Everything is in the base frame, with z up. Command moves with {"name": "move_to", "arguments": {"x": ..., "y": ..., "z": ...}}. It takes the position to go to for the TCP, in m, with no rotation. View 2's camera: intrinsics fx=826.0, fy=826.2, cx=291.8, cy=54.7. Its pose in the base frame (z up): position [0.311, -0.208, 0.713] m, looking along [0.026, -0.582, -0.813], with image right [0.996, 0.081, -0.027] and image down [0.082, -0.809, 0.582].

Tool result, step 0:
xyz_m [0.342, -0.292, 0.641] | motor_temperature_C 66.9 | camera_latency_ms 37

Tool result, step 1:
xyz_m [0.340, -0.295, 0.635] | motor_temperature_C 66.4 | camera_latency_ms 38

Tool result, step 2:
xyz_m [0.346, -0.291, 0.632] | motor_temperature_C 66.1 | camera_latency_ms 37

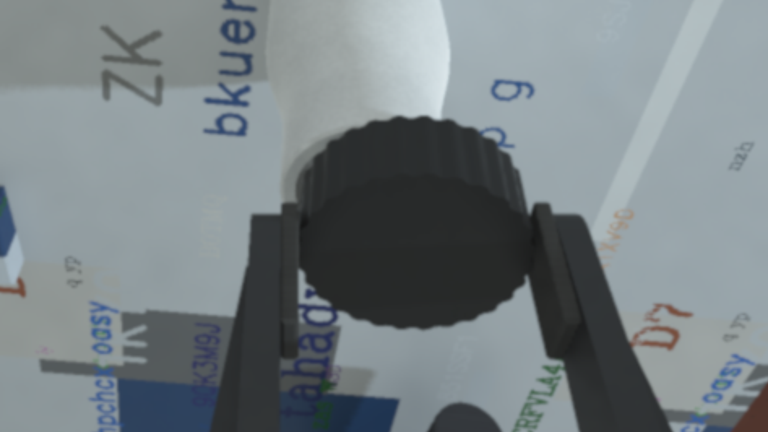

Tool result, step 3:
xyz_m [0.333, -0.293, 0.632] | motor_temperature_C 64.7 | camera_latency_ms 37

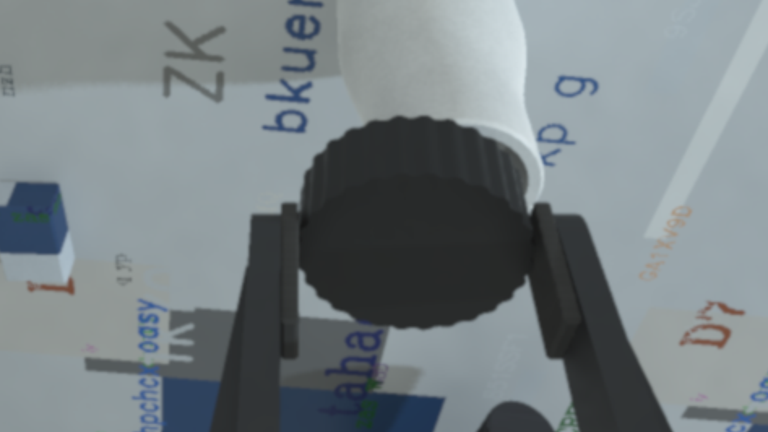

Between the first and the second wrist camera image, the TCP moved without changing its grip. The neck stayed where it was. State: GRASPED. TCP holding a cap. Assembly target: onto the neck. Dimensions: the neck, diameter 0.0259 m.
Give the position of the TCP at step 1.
[0.340, -0.295, 0.635]
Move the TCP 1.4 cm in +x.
{"name": "move_to", "arguments": {"x": 0.347, "y": -0.293, "z": 0.632}}
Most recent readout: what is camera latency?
37 ms
